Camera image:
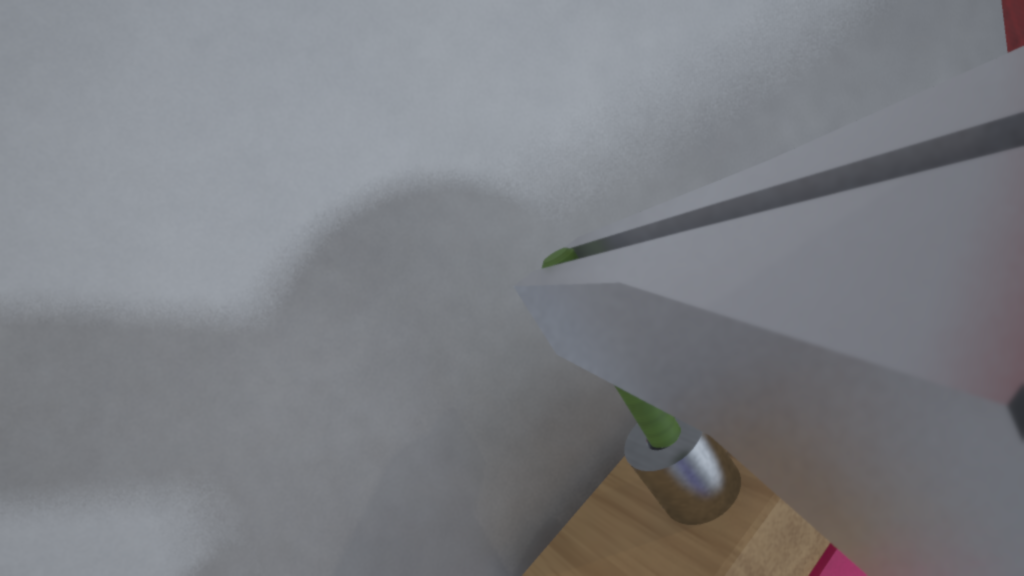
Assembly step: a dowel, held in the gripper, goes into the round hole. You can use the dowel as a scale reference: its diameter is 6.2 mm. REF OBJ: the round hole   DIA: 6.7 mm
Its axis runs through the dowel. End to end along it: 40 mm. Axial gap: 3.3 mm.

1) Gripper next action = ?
Tilt the dowel's rear end 4° left and 6° to the near side, pivoting on its leading end. Shift the dowel 6 mm to the far side. Then slide it straight in.
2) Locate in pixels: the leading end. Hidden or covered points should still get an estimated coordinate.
(667, 438)
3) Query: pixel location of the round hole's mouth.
(662, 435)
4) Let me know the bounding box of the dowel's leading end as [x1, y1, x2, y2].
[655, 430, 678, 447]
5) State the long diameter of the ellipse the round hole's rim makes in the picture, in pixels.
35
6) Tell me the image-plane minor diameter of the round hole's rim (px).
22
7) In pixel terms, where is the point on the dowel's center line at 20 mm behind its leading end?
(613, 351)
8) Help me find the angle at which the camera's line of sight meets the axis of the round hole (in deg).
52
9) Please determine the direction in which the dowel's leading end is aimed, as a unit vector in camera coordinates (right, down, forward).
[0.52, 0.82, 0.22]
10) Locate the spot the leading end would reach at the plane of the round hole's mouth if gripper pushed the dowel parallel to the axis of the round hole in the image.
(676, 451)
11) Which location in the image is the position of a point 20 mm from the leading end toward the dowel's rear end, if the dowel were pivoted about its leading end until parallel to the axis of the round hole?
(610, 359)
